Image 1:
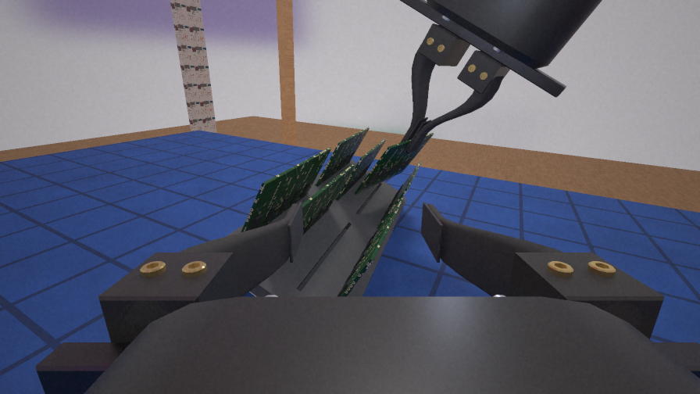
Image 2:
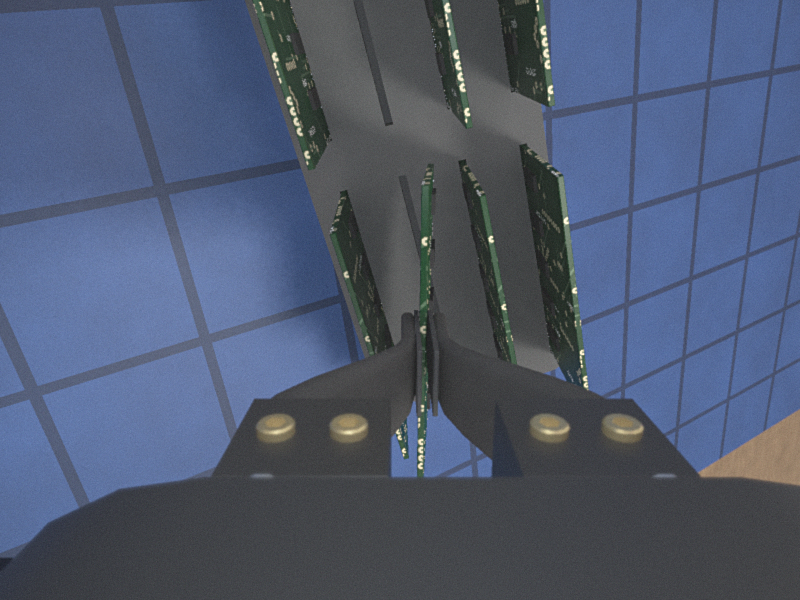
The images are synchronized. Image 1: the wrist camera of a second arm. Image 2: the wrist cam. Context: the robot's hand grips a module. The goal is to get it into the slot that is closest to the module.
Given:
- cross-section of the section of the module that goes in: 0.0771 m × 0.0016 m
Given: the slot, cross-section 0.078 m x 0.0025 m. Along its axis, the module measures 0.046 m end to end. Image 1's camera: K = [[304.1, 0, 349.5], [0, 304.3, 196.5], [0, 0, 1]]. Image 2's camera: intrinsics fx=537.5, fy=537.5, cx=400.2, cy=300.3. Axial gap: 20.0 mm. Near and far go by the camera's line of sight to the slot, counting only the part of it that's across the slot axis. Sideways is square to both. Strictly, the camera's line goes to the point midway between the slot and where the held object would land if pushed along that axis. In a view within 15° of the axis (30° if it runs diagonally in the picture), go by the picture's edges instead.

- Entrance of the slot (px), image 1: (370, 196)
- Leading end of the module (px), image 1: (381, 181)
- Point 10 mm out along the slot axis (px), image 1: (376, 188)
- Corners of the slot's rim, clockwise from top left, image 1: (379, 182), (382, 184), (358, 214), (356, 213)
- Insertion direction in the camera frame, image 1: [-0.47, 0.75, 0.47]
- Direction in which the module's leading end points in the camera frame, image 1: [-0.48, 0.65, 0.59]
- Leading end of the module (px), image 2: (428, 292)
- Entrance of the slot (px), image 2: (429, 284)
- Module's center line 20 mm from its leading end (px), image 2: (426, 316)
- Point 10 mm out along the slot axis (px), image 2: (431, 297)
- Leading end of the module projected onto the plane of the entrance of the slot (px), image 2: (424, 267)
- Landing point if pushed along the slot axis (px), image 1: (368, 199)

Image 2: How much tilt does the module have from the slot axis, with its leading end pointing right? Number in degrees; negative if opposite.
4.6

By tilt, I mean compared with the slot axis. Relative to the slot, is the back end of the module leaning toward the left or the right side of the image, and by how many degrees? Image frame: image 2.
Toward the left side, 4.6 degrees

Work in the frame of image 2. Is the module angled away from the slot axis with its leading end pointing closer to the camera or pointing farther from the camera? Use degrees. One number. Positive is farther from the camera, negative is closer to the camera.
7.6

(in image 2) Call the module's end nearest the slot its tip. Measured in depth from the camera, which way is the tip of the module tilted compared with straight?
Away from the camera

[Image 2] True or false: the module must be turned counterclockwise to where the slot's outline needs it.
True

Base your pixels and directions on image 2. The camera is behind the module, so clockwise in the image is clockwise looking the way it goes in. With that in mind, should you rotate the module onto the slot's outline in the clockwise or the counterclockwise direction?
Rotate it in the counterclockwise direction.

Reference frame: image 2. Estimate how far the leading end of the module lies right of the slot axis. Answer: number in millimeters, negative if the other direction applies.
-0.9

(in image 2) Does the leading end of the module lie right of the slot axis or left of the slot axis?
Left

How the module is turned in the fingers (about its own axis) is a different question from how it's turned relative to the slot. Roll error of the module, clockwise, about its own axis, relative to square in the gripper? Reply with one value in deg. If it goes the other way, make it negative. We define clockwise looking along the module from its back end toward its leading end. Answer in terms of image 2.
0.2

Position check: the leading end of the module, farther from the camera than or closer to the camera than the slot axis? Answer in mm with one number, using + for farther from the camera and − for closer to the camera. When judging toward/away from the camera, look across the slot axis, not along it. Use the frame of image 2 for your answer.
-6.8

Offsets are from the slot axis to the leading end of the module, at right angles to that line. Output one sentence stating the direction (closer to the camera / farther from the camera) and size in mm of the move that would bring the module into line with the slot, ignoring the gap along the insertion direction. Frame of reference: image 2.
Move it 6.8 mm farther from the camera.

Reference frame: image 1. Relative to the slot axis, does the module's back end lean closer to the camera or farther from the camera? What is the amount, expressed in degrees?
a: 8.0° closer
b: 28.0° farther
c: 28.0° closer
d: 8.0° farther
a

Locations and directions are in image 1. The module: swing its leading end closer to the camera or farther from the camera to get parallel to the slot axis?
Closer
